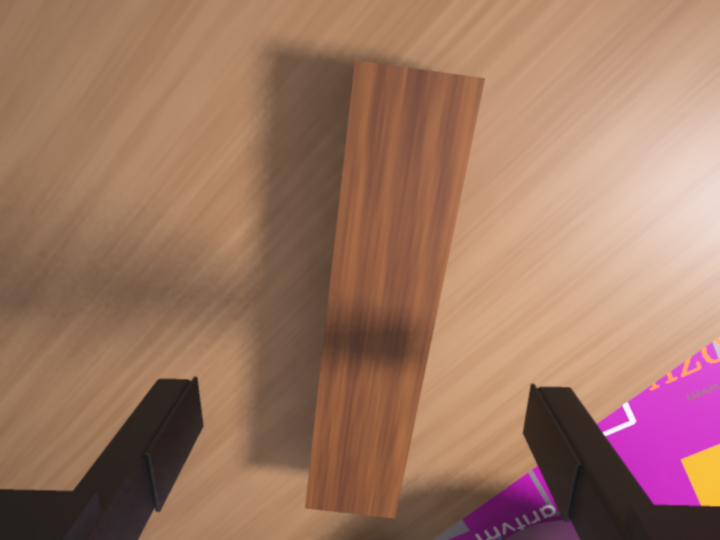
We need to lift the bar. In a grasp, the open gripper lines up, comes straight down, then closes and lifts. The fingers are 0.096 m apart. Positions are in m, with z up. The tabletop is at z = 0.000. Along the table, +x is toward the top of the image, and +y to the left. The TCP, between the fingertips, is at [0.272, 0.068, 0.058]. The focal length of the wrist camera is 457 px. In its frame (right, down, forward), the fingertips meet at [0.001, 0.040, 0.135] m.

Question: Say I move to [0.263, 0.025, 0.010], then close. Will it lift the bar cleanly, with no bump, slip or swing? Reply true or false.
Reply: false
